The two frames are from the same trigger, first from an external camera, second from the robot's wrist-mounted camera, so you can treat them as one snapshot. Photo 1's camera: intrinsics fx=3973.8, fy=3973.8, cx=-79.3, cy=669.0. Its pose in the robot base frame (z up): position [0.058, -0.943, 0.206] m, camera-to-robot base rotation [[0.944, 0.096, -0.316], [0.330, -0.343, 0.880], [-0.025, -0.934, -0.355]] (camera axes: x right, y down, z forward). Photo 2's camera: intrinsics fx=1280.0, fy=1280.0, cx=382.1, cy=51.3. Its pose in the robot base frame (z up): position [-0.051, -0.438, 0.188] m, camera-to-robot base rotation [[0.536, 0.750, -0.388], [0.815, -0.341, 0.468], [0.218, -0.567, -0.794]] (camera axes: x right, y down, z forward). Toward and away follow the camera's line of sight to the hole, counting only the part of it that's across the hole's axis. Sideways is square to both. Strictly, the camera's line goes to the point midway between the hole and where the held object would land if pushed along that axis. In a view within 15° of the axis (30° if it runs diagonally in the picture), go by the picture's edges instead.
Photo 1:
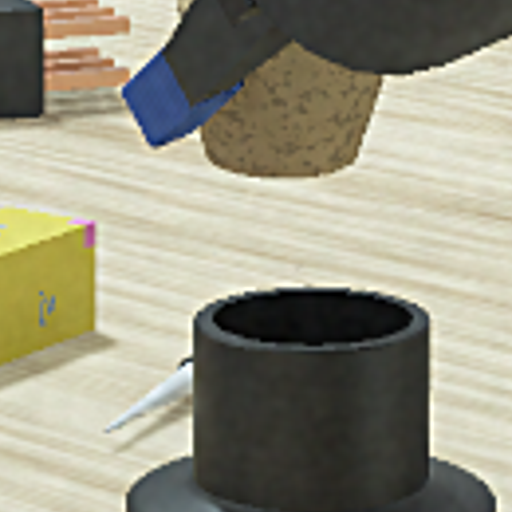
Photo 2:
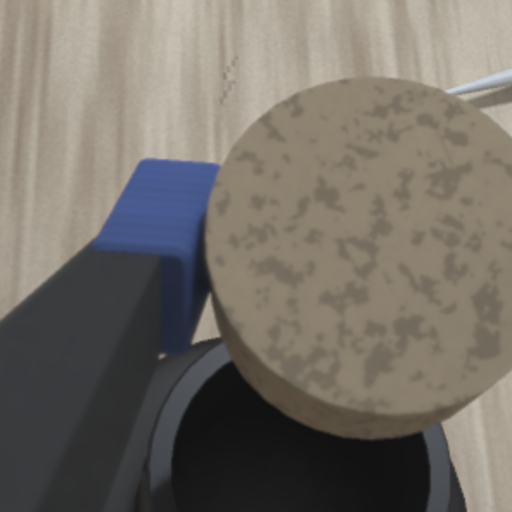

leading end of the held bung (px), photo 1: [281, 153]
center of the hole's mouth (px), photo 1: [312, 317]
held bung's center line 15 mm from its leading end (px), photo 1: [283, 54]
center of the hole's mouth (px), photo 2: [303, 465]
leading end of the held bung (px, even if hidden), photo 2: [350, 321]
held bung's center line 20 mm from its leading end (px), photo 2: [380, 247]
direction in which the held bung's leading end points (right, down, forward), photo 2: [-0.16, 0.50, 0.85]
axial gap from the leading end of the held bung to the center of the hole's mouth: 23.1 mm
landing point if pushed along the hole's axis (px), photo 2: [310, 401]
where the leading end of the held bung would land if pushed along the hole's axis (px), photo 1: [280, 306]

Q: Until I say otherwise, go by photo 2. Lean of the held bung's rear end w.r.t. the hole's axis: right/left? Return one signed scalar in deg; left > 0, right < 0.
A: 1

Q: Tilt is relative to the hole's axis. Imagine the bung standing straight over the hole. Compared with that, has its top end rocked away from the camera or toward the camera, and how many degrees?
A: Toward the camera, 6 degrees.

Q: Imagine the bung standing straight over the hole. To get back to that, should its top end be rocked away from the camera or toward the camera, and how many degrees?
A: Away from the camera, 6 degrees.

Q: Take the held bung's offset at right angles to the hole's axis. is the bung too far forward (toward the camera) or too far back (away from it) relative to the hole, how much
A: too far back, 7.0 mm

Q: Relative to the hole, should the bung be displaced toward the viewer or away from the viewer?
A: Toward the viewer
